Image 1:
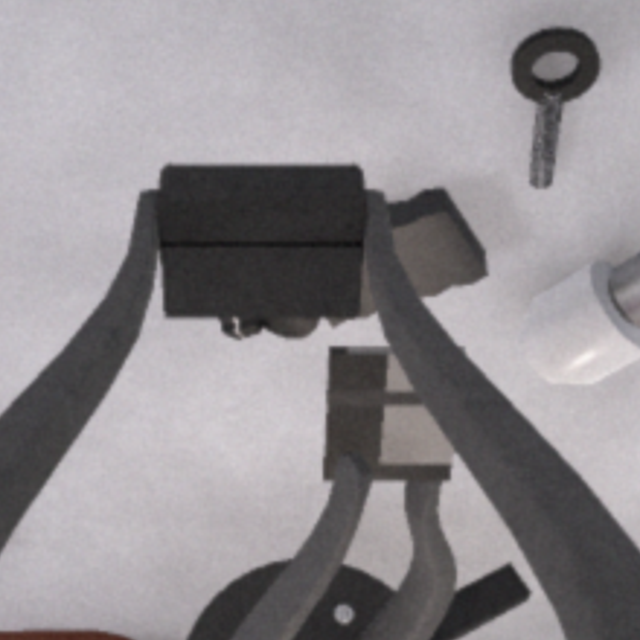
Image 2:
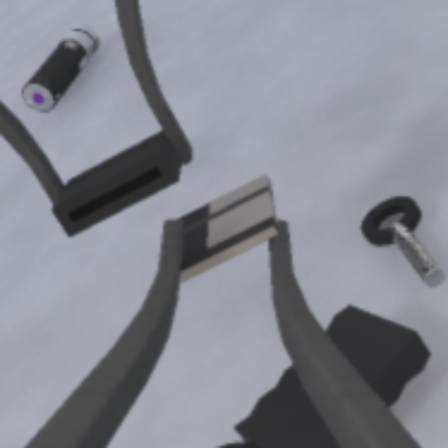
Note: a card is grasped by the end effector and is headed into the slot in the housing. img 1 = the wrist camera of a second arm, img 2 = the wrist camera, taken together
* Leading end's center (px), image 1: (397, 349)
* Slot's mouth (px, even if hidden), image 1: (261, 301)
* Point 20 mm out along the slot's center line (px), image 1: (261, 393)
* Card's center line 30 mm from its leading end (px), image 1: (386, 469)
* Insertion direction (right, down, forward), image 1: [0.00, -0.86, -0.51]
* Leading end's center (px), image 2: (218, 202)
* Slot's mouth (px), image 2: (114, 194)
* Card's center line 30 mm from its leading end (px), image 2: (217, 255)
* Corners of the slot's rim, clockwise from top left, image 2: (67, 213), (157, 166), (163, 176), (73, 222)
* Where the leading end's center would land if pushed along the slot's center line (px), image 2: (219, 178)
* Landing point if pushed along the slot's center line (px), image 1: (404, 269)
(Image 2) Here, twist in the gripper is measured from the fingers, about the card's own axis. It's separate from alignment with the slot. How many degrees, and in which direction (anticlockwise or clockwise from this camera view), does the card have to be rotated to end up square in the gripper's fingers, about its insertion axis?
29°, clockwise
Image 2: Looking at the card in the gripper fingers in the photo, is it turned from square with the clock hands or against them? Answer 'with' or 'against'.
against
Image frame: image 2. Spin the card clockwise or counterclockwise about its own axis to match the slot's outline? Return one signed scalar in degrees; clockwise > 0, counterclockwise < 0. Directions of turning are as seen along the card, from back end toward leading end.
0
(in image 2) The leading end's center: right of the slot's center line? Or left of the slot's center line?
Right
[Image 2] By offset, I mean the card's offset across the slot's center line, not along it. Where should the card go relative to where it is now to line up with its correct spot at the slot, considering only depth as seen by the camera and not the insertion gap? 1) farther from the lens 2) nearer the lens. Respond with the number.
1
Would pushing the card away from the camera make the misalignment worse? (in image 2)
No
